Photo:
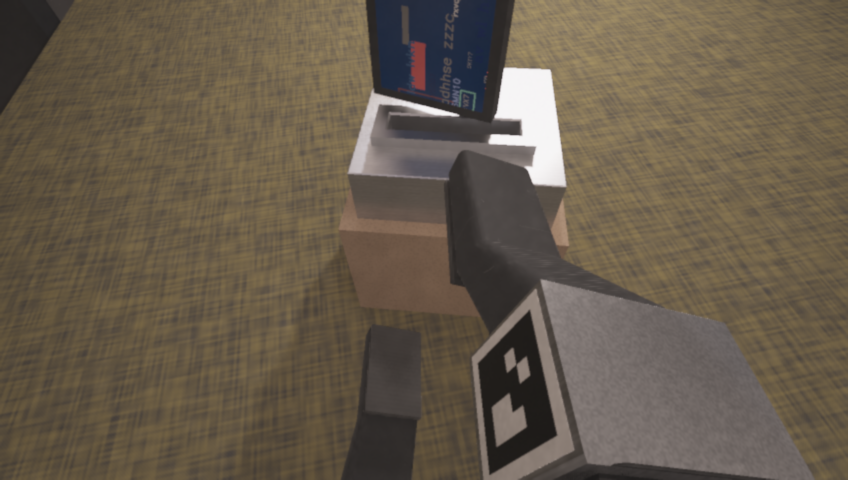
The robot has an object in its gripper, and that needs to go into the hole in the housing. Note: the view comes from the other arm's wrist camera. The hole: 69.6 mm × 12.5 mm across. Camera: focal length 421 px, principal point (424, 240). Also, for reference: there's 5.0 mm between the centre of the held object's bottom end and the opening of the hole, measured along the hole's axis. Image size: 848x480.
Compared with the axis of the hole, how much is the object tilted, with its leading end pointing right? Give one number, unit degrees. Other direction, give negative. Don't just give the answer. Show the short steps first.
Leading end at (433, 103)
30 mm back along its center line: (435, 46)
If it were straight, that would be at (434, 49)
The difference has a component of 1.3 px right
At about 2.09 px/mm, that's 1.3 / 2.09 = 0.6 mm
Its top leans asin(0.6 / 30) = 1° that way, so its leading end points left
Answer: -1
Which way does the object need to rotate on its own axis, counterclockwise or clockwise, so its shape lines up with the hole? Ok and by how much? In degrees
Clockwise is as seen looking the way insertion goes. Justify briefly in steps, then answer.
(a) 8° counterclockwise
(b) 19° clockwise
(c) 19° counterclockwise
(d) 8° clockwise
Across its leading end, its midline runs from (378, 89) to (494, 118)
Matched to the hole, that would run from (371, 99) to (497, 107)
So it's rolled about 19° clockwise
Answer: c
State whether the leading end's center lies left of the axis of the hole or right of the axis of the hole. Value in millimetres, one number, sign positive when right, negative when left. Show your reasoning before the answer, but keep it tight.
Leading end at (433, 103), hole at (454, 123)
Gap along the axis ≈ 5.0 mm
Pushed straight in, it lands at (433, 111)
Its miss has a component of 20.5 px left
Scale that way ≈ 1.87 px/mm
Offset = 20.5 / 1.87 = 11.0 mm
Answer: -11.0
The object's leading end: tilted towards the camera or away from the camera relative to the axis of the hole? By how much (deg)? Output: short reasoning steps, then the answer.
Leading end at (433, 103)
30 mm back along its center line: (435, 46)
If it were straight, that would be at (434, 49)
The difference has a component of 2.8 px away from the camera
At about 1.11 px/mm, that's 2.8 / 1.11 = 2.5 mm
Its top leans asin(2.5 / 30) = 5° that way, so its leading end points towards the camera
Answer: 5° towards
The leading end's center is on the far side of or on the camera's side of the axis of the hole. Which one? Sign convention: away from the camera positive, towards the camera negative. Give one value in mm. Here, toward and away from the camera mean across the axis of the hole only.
10.6
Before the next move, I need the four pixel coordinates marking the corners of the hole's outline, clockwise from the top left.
(390, 113), (520, 119), (521, 135), (386, 128)
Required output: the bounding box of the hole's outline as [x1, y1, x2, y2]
[386, 113, 521, 135]
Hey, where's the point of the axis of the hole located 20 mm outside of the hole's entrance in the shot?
(455, 90)
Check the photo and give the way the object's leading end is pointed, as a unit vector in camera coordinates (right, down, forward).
[-0.01, 0.66, 0.75]
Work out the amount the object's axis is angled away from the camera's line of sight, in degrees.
59
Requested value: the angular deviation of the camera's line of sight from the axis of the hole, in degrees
52
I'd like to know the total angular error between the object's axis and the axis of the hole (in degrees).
5
